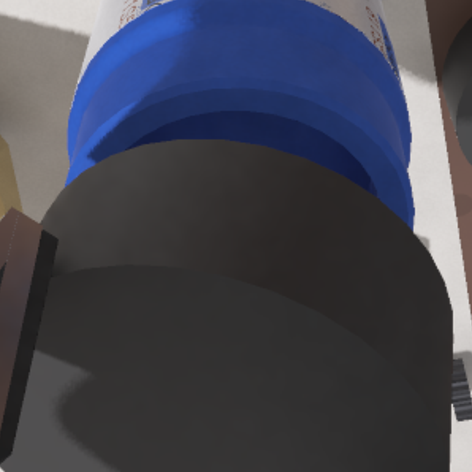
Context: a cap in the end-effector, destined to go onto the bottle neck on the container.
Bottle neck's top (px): [237, 230]
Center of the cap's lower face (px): [235, 310]
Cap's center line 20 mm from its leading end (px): [197, 444]
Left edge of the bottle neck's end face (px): [68, 227]
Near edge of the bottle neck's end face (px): [239, 88]
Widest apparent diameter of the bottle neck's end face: 339 px
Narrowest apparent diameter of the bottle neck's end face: 258 px
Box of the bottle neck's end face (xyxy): [68, 88, 407, 347]
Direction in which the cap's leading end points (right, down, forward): [0.22, -0.55, 0.81]
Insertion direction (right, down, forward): [0.03, -0.55, 0.83]
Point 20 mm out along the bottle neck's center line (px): [235, 341]
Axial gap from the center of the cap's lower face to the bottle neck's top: 15 mm
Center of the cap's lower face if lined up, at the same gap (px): [235, 310]
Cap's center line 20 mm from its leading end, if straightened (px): [233, 447]
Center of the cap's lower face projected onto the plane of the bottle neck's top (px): [236, 230]
